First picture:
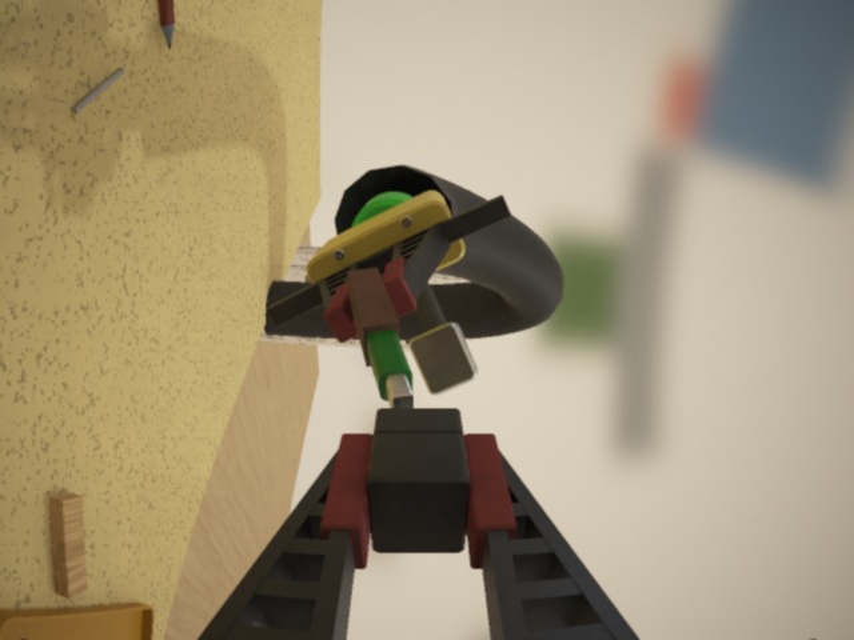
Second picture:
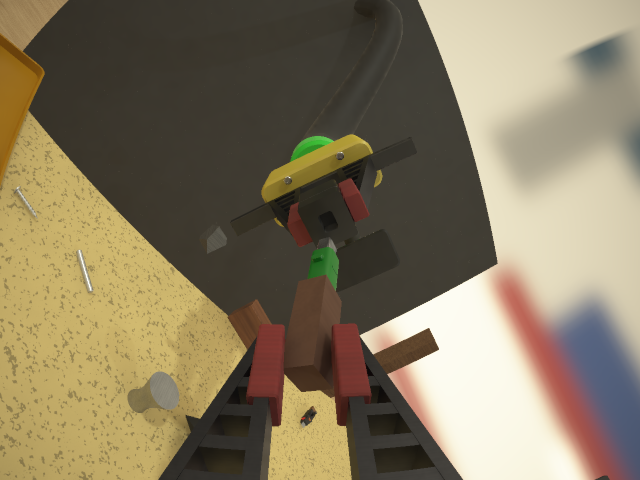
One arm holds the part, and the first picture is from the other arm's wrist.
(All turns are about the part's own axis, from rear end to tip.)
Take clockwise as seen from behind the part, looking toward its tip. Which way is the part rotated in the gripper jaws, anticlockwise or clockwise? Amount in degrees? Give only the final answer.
anticlockwise, 25°
